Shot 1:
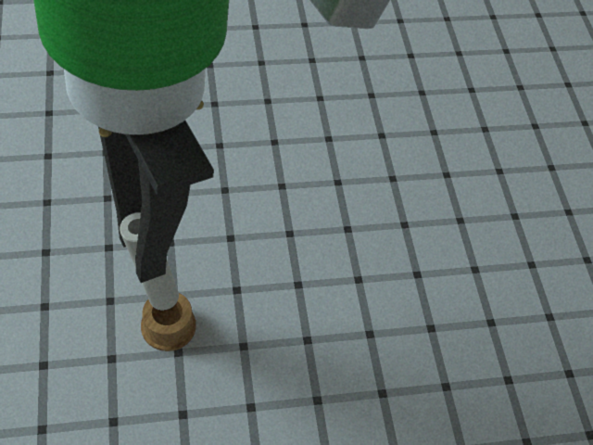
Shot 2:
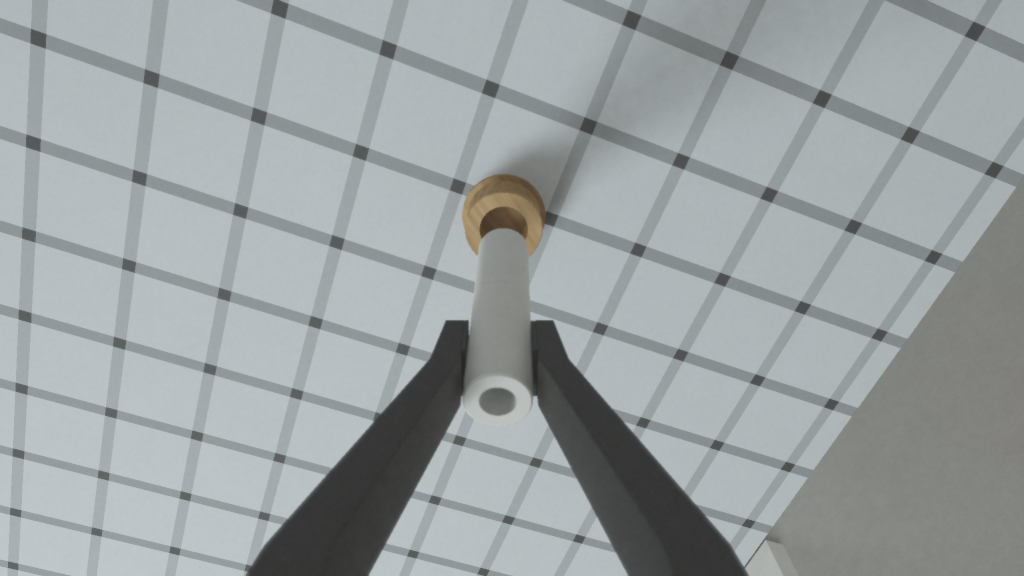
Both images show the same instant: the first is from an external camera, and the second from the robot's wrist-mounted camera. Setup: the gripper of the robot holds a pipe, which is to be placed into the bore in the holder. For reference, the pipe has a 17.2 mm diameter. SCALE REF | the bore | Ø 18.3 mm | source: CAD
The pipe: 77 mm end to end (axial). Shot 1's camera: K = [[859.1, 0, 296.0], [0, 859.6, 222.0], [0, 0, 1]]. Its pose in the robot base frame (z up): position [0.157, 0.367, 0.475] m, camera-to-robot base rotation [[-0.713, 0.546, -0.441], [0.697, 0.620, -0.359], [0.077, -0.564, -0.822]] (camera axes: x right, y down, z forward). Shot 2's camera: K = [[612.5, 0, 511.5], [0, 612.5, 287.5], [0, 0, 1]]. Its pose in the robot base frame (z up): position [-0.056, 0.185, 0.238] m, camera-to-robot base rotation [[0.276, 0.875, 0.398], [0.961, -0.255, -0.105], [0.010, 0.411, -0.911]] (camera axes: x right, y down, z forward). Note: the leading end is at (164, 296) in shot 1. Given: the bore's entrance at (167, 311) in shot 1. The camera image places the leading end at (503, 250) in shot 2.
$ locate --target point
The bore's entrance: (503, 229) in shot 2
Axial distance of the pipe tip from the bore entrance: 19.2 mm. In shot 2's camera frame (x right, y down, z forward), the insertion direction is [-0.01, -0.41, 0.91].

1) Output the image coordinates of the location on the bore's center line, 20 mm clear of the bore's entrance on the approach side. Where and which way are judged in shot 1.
(165, 295)

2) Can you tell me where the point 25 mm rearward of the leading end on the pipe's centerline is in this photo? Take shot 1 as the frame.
(156, 275)

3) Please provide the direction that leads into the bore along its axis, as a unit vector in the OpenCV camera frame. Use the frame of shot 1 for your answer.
[-0.08, 0.56, 0.82]

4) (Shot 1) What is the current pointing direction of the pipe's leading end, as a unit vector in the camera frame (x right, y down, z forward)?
[0.04, 0.53, 0.85]

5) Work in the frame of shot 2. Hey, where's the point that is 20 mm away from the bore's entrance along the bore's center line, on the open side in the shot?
(503, 248)

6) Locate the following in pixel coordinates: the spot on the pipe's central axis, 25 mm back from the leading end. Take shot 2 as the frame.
(502, 288)

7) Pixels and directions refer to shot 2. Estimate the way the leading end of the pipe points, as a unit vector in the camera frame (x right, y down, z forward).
[0.01, -0.53, 0.85]

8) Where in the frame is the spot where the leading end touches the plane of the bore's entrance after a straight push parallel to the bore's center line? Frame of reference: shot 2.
(503, 232)

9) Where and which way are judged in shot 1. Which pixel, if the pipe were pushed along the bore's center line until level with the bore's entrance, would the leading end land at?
(165, 312)

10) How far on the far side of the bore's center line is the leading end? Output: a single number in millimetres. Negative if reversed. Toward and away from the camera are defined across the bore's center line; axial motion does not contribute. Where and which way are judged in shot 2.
1

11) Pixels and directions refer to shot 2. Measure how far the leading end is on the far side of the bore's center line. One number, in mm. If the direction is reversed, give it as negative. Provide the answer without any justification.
1

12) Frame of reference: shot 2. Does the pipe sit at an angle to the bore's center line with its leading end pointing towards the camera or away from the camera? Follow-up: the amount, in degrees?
7° towards

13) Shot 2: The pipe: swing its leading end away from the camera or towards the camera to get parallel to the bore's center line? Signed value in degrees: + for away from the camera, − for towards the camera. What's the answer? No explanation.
7

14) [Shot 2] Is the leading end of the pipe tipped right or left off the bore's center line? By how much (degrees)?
1° right

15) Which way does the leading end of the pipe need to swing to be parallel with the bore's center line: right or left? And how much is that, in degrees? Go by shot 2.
1° left

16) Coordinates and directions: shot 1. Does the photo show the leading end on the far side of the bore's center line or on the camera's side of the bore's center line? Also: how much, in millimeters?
0 mm
